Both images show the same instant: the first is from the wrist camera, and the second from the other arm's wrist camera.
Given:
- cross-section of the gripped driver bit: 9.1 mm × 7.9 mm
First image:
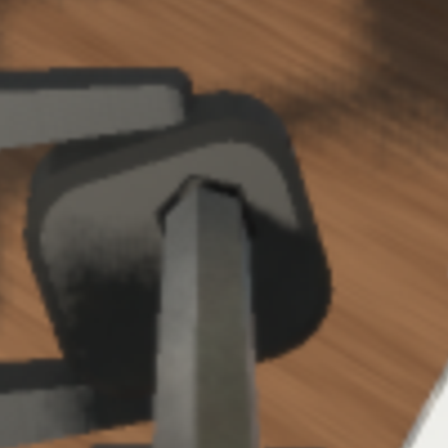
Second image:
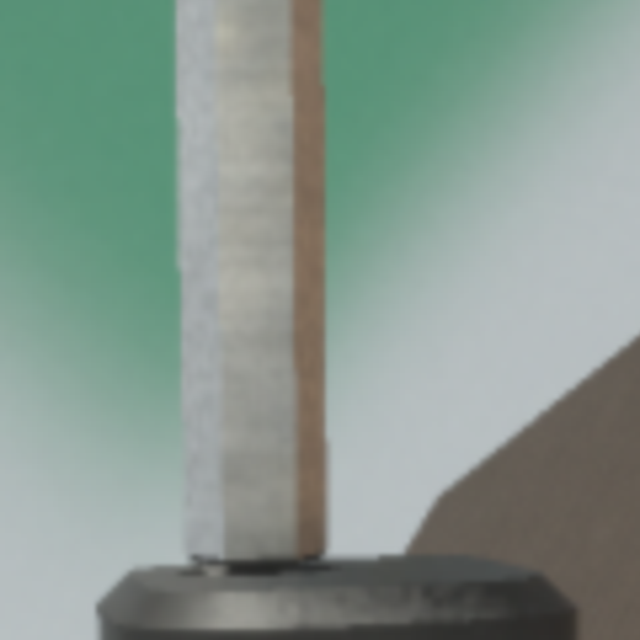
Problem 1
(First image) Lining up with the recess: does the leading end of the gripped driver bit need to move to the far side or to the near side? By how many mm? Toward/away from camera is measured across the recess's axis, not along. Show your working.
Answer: The first image: tip at (206, 225), recess at (205, 223)
The second image: tip at (256, 560), recess at (254, 570)
Let g be the gap along the axis, d the offset away from the first image's camera, and s the offset to the right in the first image
s ≈ 0.0 mm
In the first image it looks 0.3 mm out along the axis: 0.28 g + 0.96 d = 0.3
In the second image it looks 0.6 mm out along the axis: 1.0 g + 0.07 s = 0.6
Solving: g = 0.6 mm, d = 0.1 mm
Answer: 0.1 mm to the near side
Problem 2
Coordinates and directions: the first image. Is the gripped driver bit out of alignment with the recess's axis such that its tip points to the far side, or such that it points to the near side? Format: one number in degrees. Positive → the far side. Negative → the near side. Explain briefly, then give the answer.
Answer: If it were straight, the gripped driver bit would be seen about 16° from end-on
It's seen about 17° from end-on
Its tail end leans 17 - 16 = 1° to the far side, so its tip points to the near side
Answer: -1
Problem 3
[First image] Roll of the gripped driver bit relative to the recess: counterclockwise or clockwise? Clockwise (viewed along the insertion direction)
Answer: Clockwise
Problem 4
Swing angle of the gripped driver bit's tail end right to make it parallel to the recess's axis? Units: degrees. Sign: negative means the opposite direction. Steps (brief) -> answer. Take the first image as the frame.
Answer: Tip at (206, 225)
50 mm back along its center line: (207, 402)
If it were straight, that would be at (229, 389)
The difference has a component of 23.8 px left
At about 11.77 px/mm, that's 23.8 / 11.77 = 2.0 mm
Its tail end leans asin(2.0 / 50) = 2° that way, so its tip points right
Answer: 2
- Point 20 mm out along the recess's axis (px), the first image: (213, 279)
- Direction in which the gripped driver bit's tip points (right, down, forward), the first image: [0.03, -0.42, 0.91]
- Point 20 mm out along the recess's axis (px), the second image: (245, 252)
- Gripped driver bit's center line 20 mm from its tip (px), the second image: (252, 242)
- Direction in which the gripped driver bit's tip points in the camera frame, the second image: [0.02, 0.98, 0.18]
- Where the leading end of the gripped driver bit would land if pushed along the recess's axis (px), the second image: (256, 570)
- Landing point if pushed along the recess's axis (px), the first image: (206, 224)
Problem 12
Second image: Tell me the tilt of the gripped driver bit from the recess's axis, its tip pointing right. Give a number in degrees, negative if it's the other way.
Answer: -1
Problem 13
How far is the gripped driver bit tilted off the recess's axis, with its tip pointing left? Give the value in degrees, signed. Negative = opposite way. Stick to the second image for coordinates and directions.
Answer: 1
